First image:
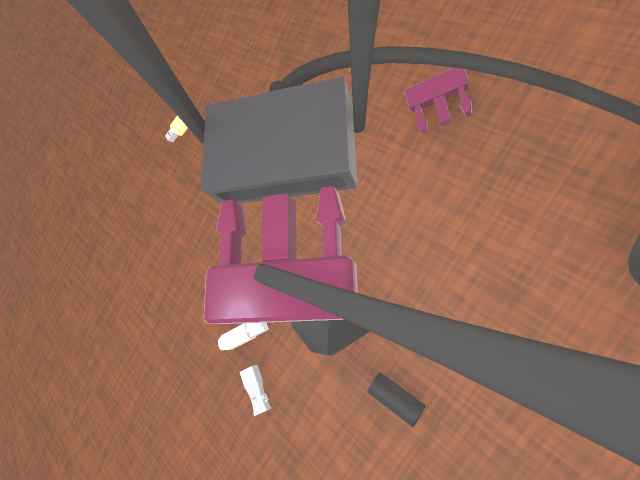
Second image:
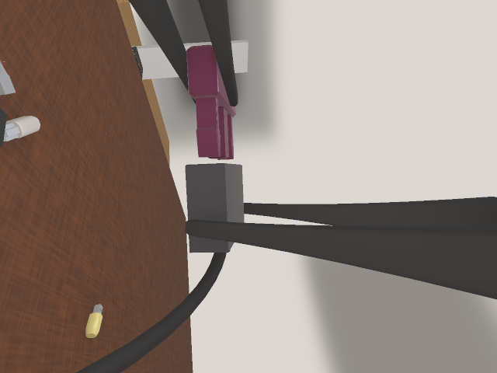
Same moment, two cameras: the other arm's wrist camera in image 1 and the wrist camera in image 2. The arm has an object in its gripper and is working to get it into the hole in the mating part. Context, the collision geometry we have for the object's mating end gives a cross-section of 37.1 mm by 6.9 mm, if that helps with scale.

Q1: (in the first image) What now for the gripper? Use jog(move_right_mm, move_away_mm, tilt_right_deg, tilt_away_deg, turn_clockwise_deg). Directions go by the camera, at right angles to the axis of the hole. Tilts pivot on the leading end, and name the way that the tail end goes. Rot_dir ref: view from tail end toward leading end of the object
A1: jog(0.0, 0.0, 0, 0, 0)
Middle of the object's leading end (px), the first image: (279, 198)
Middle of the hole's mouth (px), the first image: (279, 190)
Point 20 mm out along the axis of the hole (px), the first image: (279, 258)
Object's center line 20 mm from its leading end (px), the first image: (279, 267)
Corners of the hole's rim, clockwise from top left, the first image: (213, 193), (341, 175), (347, 186), (227, 202)
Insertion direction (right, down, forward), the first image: [-0.03, -0.97, 0.25]
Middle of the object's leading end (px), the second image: (218, 158)
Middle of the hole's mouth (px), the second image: (218, 164)
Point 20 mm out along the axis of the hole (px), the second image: (216, 112)
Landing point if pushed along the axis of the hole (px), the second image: (218, 164)
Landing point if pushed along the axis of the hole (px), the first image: (279, 190)
